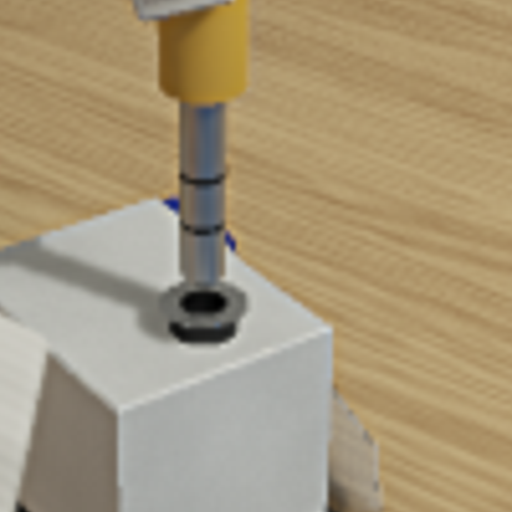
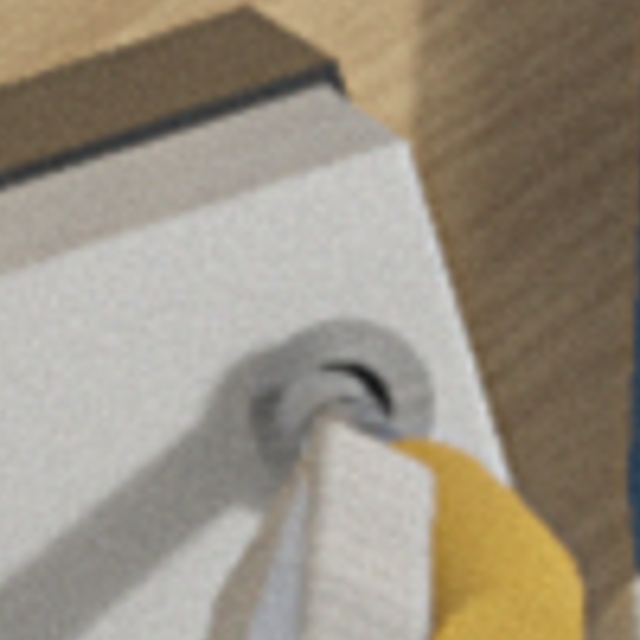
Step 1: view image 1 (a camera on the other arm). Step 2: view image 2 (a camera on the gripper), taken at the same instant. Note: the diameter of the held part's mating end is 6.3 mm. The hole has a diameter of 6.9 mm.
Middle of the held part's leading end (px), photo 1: [203, 278]
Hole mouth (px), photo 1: [203, 303]
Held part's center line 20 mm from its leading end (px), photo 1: [202, 151]
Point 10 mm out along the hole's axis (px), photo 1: [203, 241]
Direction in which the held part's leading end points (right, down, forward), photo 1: [-0.01, 0.81, 0.58]
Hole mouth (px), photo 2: [343, 410]
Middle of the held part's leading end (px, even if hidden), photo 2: [322, 413]
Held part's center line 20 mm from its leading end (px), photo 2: [379, 492]
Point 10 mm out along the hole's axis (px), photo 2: [369, 446]
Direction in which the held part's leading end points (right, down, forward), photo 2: [-0.23, -0.25, 0.94]
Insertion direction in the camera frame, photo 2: [-0.22, -0.25, 0.94]
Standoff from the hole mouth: 3 mm
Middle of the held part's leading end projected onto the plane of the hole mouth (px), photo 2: [315, 403]
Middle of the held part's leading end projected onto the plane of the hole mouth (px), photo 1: [203, 295]
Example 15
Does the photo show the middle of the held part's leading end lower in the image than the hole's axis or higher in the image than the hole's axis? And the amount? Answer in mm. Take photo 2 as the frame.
Higher, 1 mm
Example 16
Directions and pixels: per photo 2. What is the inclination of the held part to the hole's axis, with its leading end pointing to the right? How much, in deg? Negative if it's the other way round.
-1
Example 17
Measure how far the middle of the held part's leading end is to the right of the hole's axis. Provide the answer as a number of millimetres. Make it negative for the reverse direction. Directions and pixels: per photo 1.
0
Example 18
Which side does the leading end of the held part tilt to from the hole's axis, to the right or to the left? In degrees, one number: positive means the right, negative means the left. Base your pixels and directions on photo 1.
0
